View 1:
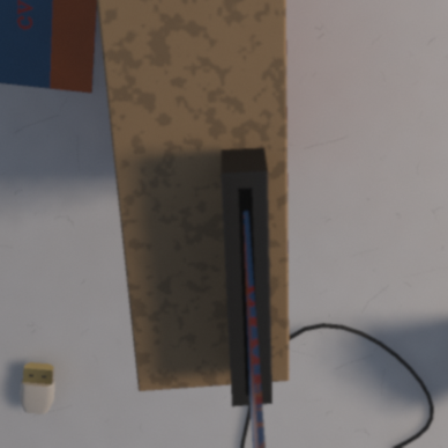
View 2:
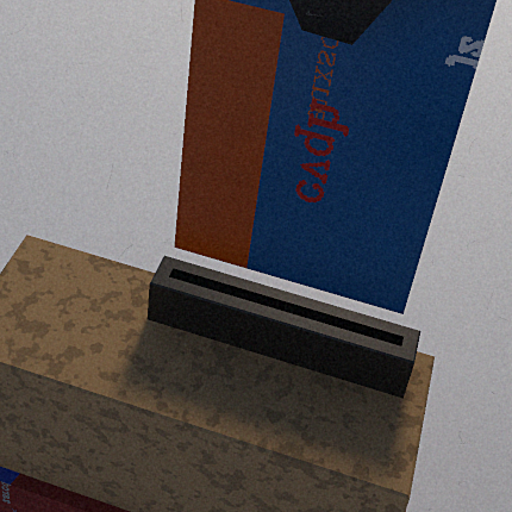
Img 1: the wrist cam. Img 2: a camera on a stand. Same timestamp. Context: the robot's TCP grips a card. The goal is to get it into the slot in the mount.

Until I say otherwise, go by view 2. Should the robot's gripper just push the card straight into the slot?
Yes. It's lined up and straight, so push it straight in.
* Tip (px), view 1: (249, 321)
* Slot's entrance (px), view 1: (248, 298)
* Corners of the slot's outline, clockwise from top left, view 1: (238, 188), (252, 187), (258, 394), (245, 395)
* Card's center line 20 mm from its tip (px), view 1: (253, 391)
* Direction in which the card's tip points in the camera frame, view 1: [-0.08, -0.34, 0.94]
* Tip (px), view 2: (286, 279)
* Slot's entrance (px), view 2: (284, 306)
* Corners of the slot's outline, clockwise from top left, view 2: (173, 268), (403, 336), (401, 346), (168, 276)
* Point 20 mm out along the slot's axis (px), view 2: (295, 245)
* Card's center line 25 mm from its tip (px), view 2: (301, 198)
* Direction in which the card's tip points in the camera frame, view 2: [-0.09, 0.79, 0.60]
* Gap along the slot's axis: 9 mm
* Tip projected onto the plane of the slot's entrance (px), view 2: (281, 306)
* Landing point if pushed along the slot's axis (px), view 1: (248, 296)
